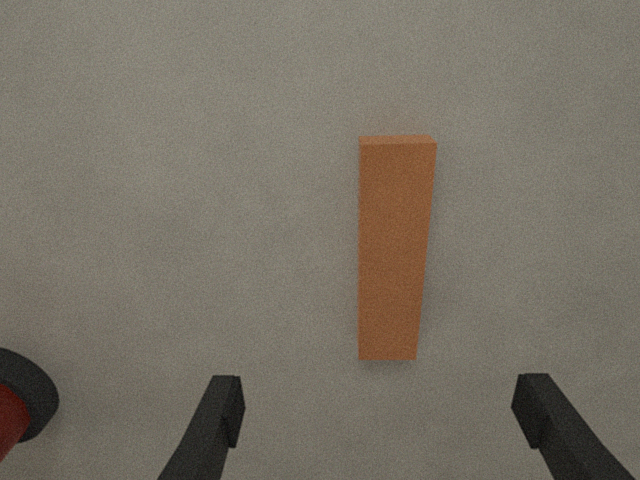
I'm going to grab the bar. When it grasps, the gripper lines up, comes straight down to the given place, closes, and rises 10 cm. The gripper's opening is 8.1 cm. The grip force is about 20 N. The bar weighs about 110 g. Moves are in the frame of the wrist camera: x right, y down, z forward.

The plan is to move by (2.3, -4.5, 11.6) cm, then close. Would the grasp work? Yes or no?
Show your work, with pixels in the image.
Open fingertips: (319, 243) and (455, 239)
Their height above the table: 1.1 cm
Way in: clear.
The fingers overlap it by 1.0 cm from their tips.
Width at the pads: 3.7 cm
Once gripped, the pads press on it head-on.
Weight: about 110 g
Center of mass: (389, 258), 1.2 cm horizontally from the middle of where it's gripped
The pads can hold that.
Answer: Yes

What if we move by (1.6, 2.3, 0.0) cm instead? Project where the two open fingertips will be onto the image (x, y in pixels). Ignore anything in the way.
(295, 466) and (567, 468)
